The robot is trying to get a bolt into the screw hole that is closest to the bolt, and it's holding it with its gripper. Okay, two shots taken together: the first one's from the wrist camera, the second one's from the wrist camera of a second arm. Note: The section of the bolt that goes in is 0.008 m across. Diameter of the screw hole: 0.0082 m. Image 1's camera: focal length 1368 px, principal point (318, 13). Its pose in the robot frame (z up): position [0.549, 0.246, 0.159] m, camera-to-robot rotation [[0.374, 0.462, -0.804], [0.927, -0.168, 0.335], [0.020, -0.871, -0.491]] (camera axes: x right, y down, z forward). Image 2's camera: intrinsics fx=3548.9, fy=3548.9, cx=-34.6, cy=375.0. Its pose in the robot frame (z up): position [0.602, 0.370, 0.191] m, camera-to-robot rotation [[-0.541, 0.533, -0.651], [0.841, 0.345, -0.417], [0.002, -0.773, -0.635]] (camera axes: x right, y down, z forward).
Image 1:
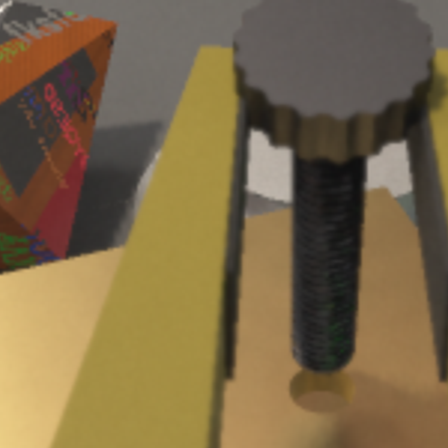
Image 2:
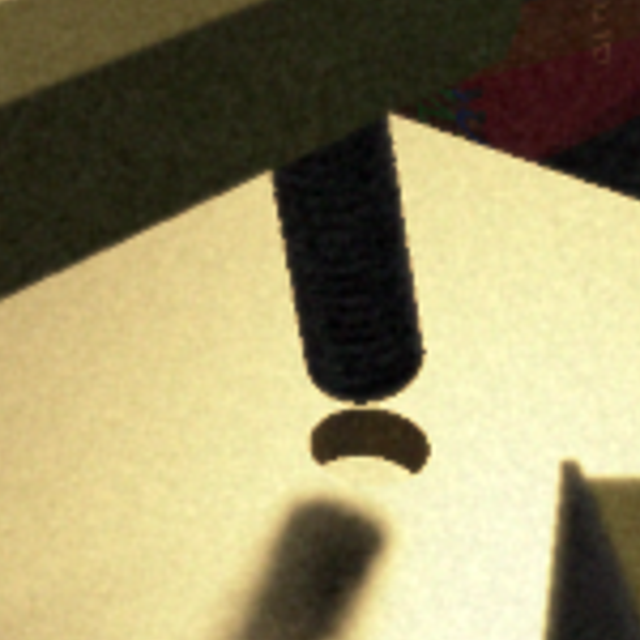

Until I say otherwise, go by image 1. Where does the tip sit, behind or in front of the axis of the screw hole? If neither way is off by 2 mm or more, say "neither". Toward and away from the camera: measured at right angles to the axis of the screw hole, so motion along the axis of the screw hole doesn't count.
neither

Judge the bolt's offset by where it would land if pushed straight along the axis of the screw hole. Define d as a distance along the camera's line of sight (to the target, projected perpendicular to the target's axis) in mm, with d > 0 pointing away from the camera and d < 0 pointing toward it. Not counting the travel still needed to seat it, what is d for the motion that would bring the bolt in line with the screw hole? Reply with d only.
1.0

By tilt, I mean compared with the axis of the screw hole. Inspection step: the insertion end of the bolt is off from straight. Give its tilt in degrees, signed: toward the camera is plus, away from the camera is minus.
-14°

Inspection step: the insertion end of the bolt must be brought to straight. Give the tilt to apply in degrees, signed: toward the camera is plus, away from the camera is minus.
14°
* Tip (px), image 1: (322, 348)
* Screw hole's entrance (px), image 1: (322, 388)
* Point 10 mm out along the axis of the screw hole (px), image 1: (323, 327)
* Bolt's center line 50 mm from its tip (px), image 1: (333, 52)
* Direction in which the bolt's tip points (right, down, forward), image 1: [-0.02, 0.73, 0.68]
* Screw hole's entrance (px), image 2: (369, 446)
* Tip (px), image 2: (365, 363)
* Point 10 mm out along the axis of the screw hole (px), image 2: (381, 330)
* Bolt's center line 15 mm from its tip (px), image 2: (339, 203)
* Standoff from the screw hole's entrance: 7.6 mm
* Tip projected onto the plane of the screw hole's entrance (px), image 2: (357, 451)
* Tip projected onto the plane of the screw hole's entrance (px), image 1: (321, 394)

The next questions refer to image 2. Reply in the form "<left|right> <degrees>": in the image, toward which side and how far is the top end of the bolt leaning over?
left 10

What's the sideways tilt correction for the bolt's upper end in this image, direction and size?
Right, 10°
